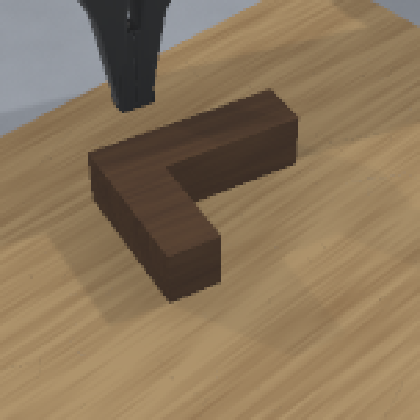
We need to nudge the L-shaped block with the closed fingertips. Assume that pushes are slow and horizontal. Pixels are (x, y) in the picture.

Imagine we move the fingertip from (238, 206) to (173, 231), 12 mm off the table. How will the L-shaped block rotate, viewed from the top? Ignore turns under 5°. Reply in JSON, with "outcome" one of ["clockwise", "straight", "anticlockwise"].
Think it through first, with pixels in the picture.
In the picture, it goes mostly left.
The center of mass is at (186, 183).
The push's line passes below the center of mass.
Pushing left, below the center of mass, turns it clockwise.
Answer: {"outcome": "clockwise"}
